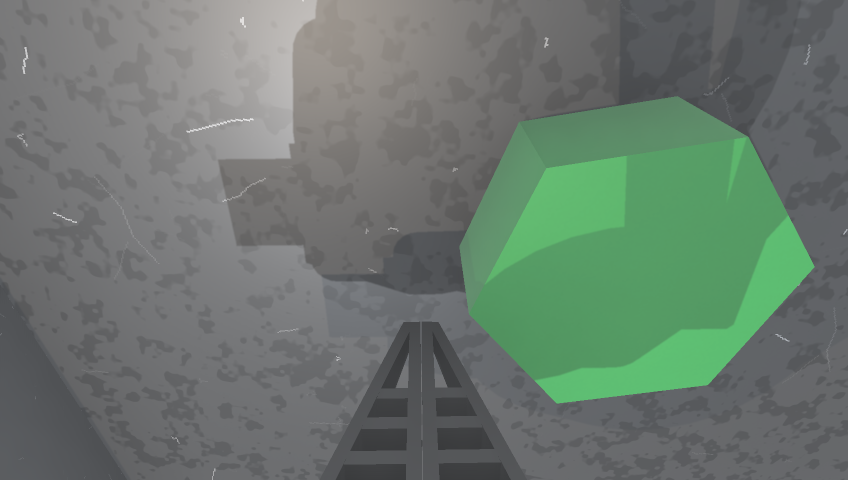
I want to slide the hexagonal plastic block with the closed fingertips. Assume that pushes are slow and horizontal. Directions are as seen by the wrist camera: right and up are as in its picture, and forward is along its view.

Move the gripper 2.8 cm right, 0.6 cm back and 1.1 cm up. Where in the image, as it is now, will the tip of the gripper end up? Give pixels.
(532, 288)

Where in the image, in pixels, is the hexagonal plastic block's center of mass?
(614, 255)

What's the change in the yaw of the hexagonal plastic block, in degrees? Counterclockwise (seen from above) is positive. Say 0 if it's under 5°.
0
